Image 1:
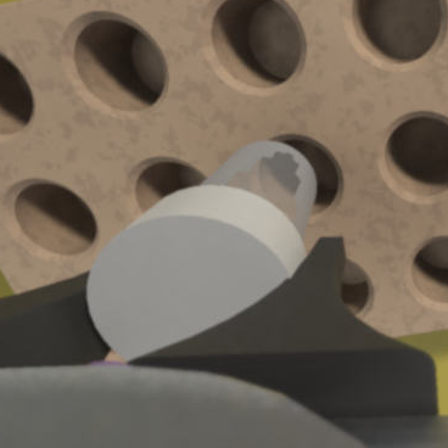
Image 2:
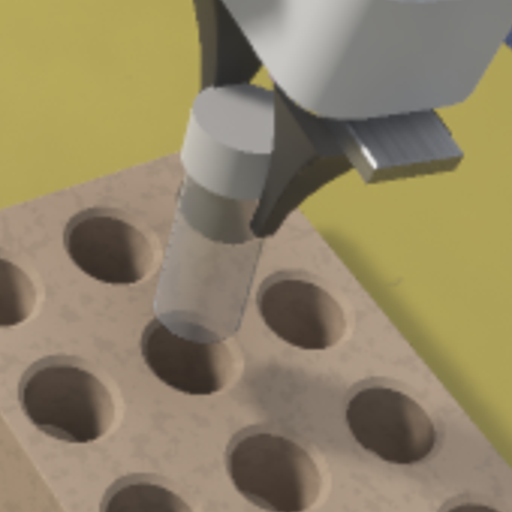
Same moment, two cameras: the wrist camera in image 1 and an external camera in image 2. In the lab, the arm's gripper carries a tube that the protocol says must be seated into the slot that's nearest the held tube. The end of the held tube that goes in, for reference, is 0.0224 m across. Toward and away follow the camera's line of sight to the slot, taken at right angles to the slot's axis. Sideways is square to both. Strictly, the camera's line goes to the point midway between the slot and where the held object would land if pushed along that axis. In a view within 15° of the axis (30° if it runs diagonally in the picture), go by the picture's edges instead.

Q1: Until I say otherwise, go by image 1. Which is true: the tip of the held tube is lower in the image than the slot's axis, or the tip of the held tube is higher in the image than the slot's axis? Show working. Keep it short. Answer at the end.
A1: Leading end at (272, 183), slot at (297, 180)
Gap along the axis ≈ 18.4 mm
Pushed straight in, it lands at (293, 165)
Its miss has a component of 15.4 px toward the top of the picture
Scale that way ≈ 3.35 px/mm
Offset = 15.4 / 3.35 = 4.6 mm
Answer: higher
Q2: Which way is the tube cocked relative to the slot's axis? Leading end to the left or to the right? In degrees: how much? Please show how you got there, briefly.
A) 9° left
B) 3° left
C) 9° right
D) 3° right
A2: Leading end at (272, 183)
50 mm back along its center line: (222, 264)
If it were straight, that would be at (171, 269)
The difference has a component of 49.8 px to the right
At about 6.11 px/mm, that's 49.8 / 6.11 = 8.2 mm
Its rear end leans asin(8.2 / 50) = 9° that way, so its leading end points to the left
Answer: A
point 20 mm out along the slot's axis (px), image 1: (274, 202)
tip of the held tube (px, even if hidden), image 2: (196, 314)
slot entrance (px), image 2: (192, 352)
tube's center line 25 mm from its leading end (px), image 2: (216, 241)
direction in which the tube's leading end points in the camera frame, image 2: [-0.10, 0.80, 0.59]
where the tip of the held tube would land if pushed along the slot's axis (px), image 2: (177, 357)
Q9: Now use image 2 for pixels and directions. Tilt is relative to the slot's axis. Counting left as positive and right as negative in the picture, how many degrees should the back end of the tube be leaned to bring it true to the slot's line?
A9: -7°
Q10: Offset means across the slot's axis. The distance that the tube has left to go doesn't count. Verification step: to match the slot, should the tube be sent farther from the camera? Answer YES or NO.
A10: YES
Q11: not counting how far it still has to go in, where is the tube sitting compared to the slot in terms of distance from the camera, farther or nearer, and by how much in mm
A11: nearer, 3.6 mm
